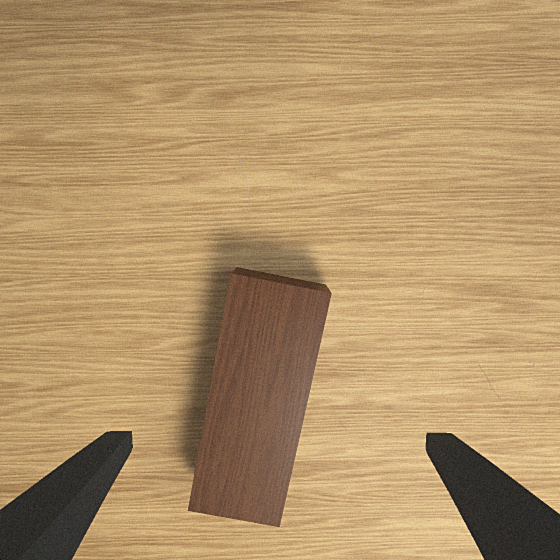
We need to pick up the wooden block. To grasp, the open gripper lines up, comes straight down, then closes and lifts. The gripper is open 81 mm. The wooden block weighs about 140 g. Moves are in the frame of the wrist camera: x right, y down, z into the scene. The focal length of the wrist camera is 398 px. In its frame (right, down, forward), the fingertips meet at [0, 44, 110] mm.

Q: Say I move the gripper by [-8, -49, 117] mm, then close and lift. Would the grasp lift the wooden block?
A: No.
